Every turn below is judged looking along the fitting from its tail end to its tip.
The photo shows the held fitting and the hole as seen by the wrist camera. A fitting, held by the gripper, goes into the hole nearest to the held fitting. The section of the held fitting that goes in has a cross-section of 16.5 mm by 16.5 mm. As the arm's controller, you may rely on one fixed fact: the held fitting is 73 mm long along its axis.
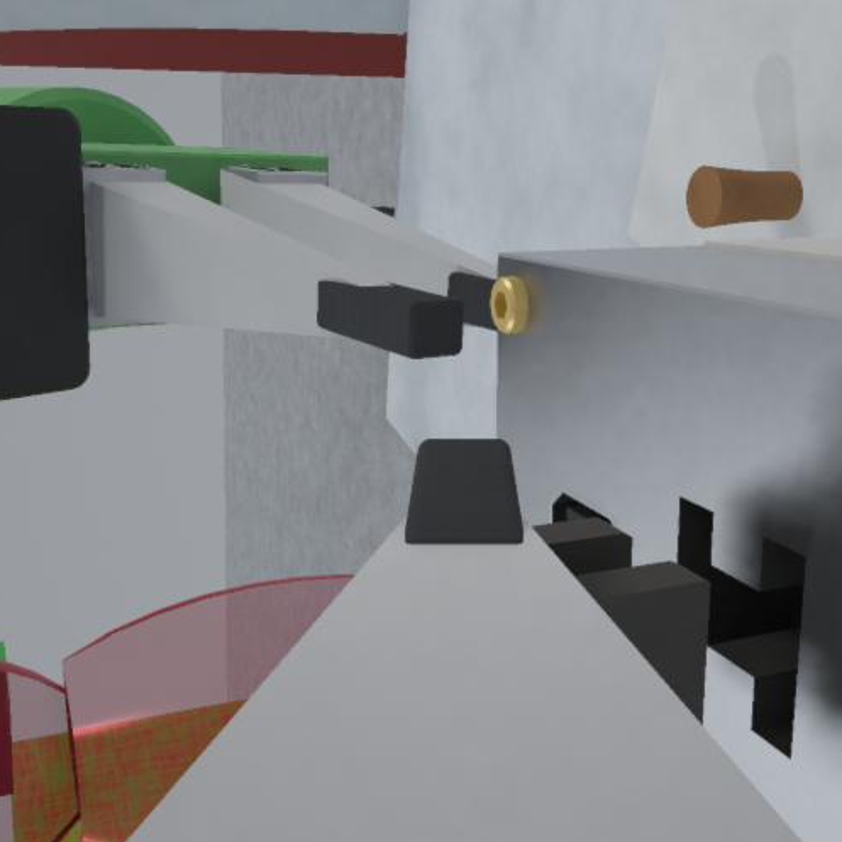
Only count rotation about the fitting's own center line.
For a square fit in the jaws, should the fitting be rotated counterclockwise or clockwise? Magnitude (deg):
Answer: 0°

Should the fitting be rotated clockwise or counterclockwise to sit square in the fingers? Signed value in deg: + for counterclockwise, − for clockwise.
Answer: 0
